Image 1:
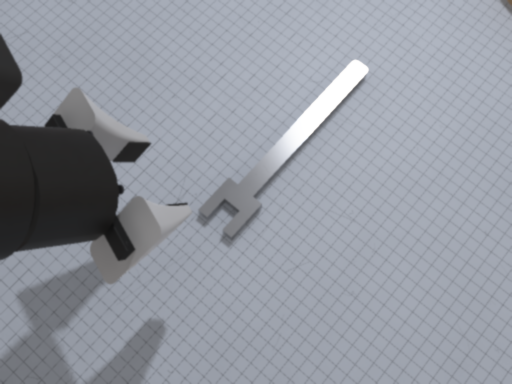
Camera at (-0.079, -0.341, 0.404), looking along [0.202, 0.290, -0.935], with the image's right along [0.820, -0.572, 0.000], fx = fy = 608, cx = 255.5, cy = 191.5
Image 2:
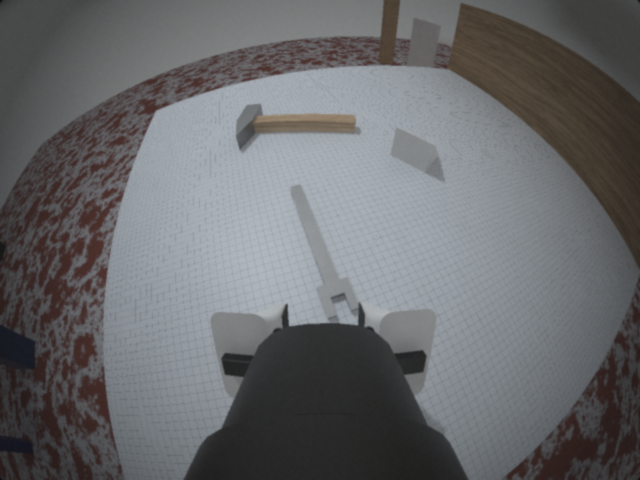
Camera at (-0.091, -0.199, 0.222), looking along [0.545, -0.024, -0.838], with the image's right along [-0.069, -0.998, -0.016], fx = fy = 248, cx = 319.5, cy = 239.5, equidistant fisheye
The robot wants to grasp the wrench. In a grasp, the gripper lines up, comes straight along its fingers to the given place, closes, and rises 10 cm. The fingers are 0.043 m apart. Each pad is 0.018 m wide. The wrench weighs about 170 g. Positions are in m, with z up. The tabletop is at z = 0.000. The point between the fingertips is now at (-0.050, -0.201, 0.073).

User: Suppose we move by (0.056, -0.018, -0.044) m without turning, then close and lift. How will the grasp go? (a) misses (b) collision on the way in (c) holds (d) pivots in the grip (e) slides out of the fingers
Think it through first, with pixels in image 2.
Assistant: Open fingertips: (314, 266) and (363, 265)
Their height above the table: 0.029 m
Way in: clear.
Between the pads: nothing. They close 0.020 m short of it.
Answer: a
